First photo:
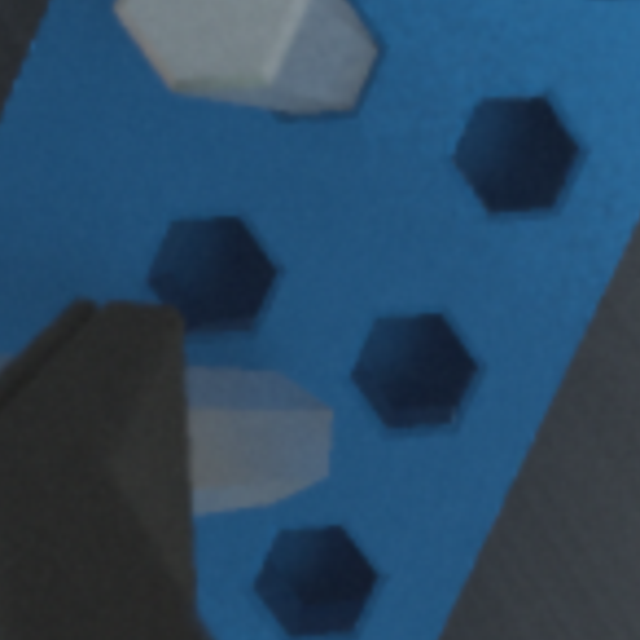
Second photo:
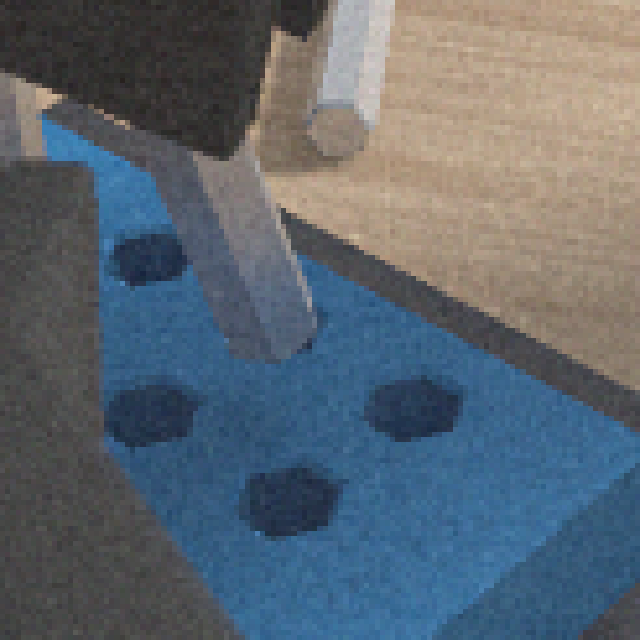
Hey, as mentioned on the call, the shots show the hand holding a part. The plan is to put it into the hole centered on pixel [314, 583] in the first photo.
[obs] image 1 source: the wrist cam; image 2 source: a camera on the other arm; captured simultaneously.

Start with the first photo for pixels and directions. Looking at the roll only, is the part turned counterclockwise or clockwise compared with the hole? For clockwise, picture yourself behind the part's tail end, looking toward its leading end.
Counterclockwise
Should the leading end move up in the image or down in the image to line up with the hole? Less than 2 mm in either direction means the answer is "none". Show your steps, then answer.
Leading end at [278, 438], hole at [314, 583]
Gap along the axis ≈ 7.1 mm
Pushed straight in, it lands at [289, 423]
Its miss has a component of 160.8 px up in the image
Scale that way ≈ 13.18 px/mm
Offset = 160.8 / 13.18 = 12.2 mm
Final answer: Down
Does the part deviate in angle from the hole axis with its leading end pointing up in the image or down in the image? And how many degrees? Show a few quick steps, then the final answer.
Leading end at [278, 438]
10 mm back along its center line: [224, 440]
If it were straight, that would be at [259, 461]
The difference has a component of 21.2 px up in the image
At about 15.24 px/mm, that's 21.2 / 15.24 = 1.4 mm
Its tail end leans asin(1.4 / 10) = 8° that way, so its leading end points down in the image
Final answer: Down, 8°
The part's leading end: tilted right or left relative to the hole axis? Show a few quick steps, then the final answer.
Leading end at [278, 438]
10 mm back along its center line: [224, 440]
If it were straight, that would be at [259, 461]
The difference has a component of 35.6 px left
At about 15.6 px/mm, that's 35.6 / 15.6 = 2.3 mm
Its tail end leans asin(2.3 / 10) = 13° that way, so its leading end points right
Final answer: Right
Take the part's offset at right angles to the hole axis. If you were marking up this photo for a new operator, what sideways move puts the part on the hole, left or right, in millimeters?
Right, 1.4 mm
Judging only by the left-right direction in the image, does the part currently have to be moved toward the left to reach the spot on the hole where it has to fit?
No
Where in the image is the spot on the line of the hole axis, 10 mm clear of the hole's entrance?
[300, 616]
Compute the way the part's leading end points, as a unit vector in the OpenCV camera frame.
[0.13, -0.04, 0.99]
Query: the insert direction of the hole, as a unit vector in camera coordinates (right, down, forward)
[-0.10, -0.18, 0.98]
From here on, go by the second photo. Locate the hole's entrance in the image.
[411, 403]
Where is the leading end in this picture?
[273, 330]
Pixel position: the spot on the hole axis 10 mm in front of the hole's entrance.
[408, 315]
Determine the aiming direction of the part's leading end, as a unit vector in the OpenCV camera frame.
[0.17, 0.63, 0.76]
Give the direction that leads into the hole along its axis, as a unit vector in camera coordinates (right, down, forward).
[-0.02, 0.78, 0.63]
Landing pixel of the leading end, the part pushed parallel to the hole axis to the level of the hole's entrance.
[278, 392]
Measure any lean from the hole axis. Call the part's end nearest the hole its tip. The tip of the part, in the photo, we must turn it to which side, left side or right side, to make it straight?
left
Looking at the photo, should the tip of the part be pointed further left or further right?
It should be pointed further left.
